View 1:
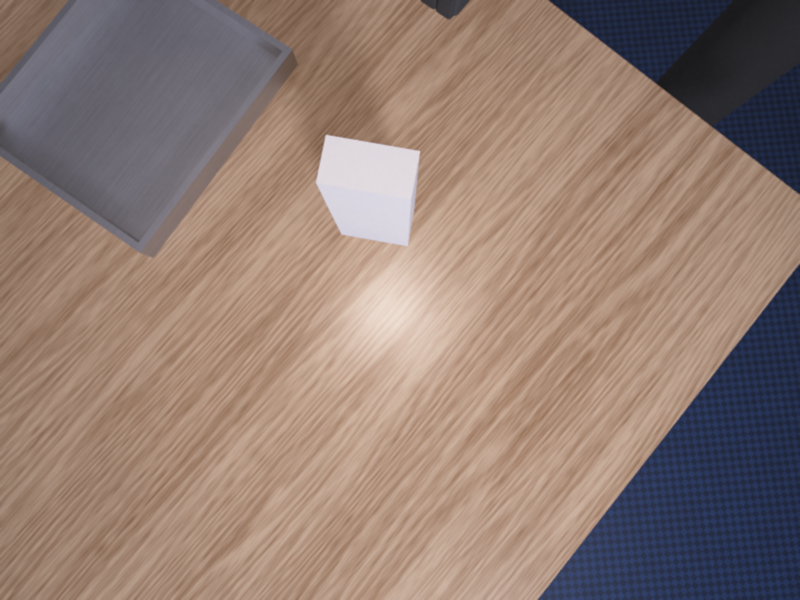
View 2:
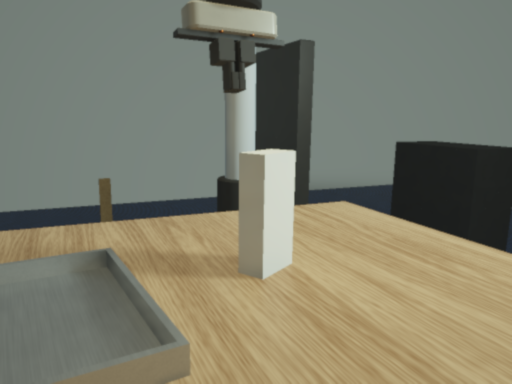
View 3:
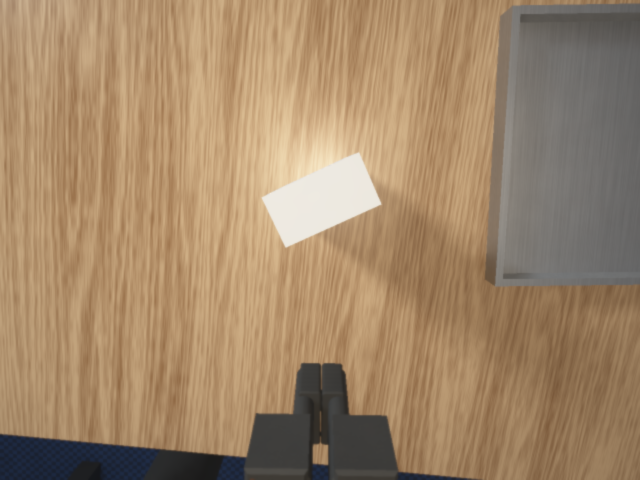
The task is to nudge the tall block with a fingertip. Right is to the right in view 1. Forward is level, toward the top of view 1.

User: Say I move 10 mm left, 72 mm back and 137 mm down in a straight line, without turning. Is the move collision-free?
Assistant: No
